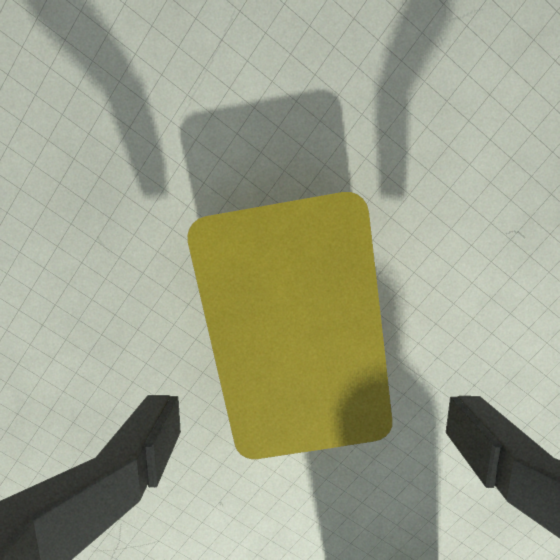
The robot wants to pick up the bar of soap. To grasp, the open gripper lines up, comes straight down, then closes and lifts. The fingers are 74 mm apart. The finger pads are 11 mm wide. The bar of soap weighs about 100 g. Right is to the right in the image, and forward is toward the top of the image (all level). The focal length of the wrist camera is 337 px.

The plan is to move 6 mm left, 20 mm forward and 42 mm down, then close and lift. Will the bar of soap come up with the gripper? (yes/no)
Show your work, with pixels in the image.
Open fingertips: [193, 301] and [384, 302]
Their height above the table: 7 mm
Way in: clear.
The fingers overlap it by 19 mm from their tips.
Width at the pads: 59 mm
Once gripped, the pads press on it about 10° from head-on.
Weight: about 100 g
Center of mass: [294, 324], 7 mm horizontally from the middle of where it's gripped
The pads can hold that.
Answer: yes

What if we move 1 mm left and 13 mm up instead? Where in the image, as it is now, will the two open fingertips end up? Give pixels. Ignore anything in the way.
[159, 446] and [468, 446]

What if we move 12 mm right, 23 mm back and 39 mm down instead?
[240, 405] and [423, 405]

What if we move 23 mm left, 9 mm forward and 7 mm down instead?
[104, 372] and [358, 372]

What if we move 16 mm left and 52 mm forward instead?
[101, 222] and [405, 224]

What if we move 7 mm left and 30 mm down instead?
[185, 365] and [388, 365]

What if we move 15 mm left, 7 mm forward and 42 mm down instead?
[171, 333] and [359, 333]

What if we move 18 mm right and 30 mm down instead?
[251, 362] and [454, 363]
